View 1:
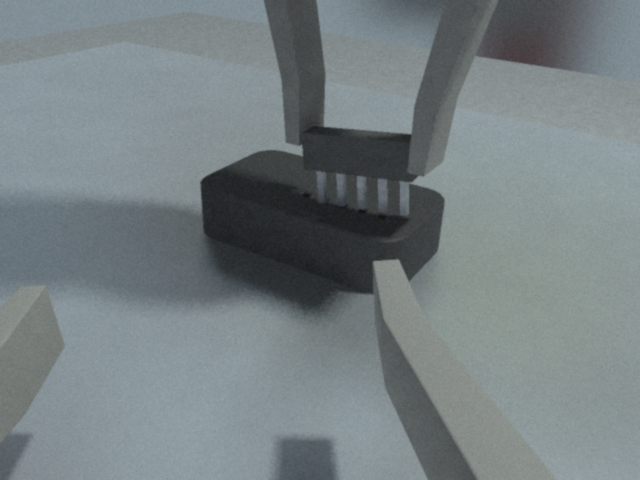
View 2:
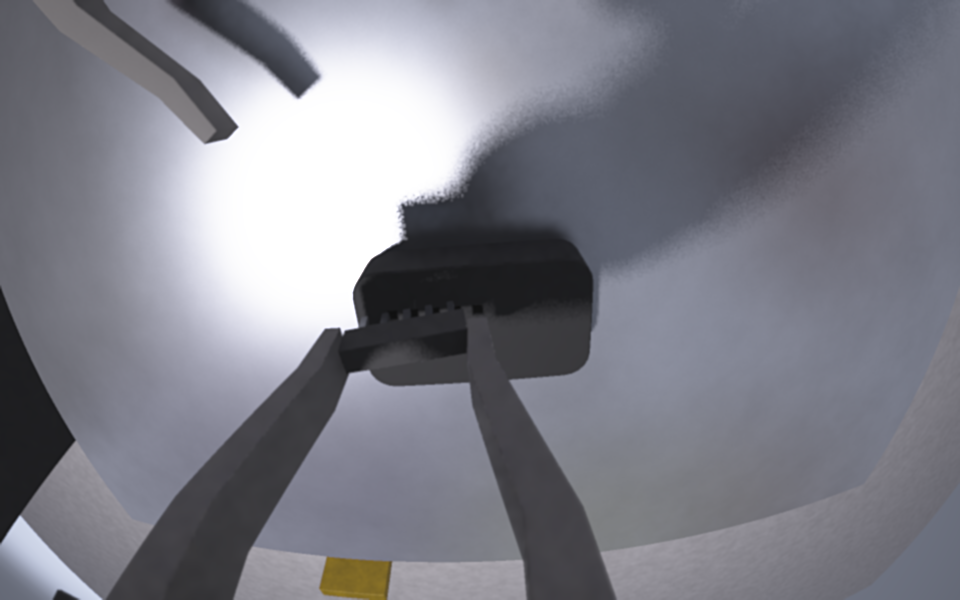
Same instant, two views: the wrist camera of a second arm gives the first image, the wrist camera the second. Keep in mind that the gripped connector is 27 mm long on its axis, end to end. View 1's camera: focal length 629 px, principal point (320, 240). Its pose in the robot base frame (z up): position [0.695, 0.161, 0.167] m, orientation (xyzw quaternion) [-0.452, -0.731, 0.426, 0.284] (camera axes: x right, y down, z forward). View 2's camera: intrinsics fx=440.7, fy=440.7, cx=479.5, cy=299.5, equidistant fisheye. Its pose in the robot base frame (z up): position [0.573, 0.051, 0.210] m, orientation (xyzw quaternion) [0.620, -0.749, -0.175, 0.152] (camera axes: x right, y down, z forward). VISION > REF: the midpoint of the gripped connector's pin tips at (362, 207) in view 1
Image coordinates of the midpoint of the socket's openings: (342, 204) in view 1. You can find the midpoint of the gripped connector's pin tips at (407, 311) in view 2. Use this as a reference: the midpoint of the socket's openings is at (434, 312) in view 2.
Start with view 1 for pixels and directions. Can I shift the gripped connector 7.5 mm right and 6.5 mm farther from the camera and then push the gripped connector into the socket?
No. That move goes the wrong way. Swing the gripped connector's rear end 5° right and 2° closer to the camera, pivoting on its leading end. Turn it 4° clockwise, as seen from its rear end. Shift the gripped connector 7.5 mm left and 6.5 mm farther from the camera. Then guide it straight in.
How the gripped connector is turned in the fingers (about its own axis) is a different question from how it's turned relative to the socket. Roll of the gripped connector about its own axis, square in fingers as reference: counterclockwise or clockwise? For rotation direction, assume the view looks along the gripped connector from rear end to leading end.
counterclockwise
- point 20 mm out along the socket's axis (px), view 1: (344, 153)
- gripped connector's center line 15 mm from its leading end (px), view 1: (361, 168)
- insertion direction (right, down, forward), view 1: [-0.03, 0.88, 0.48]
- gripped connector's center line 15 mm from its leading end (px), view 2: (405, 332)
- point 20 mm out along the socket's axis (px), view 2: (429, 341)
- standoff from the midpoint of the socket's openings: 2.2 mm
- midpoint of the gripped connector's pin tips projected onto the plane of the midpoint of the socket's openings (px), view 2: (408, 309)
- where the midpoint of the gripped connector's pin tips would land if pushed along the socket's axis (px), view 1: (362, 213)
